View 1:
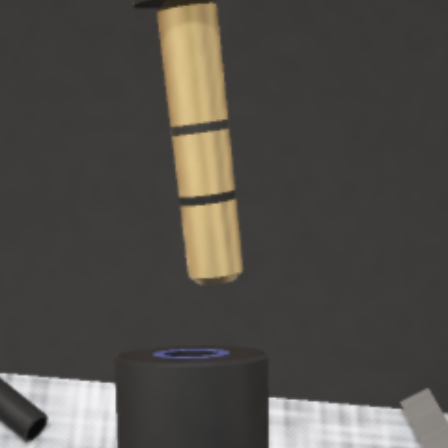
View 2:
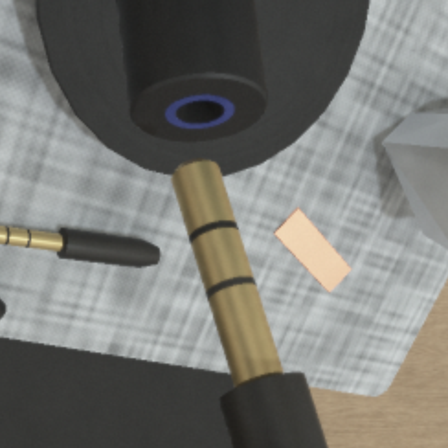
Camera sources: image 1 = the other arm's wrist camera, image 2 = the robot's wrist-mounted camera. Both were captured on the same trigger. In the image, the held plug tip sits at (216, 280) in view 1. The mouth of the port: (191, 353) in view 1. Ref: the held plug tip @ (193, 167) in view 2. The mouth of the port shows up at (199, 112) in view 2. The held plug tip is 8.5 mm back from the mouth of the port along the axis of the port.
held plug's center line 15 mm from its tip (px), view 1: (201, 146)
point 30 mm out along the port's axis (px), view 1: (185, 88)
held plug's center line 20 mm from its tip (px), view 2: (238, 312)
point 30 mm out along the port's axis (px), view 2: (228, 334)
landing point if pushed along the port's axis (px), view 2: (184, 103)
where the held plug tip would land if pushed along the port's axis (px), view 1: (217, 353)
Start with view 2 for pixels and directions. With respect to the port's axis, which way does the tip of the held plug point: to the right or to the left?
left
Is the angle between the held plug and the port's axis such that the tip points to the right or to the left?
left
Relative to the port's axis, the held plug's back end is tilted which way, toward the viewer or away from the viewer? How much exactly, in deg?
3 degrees toward
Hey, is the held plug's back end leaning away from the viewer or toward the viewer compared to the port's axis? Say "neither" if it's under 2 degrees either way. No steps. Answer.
toward
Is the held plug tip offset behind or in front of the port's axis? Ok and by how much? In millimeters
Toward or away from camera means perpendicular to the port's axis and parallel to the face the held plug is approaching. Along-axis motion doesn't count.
2.7 mm in front
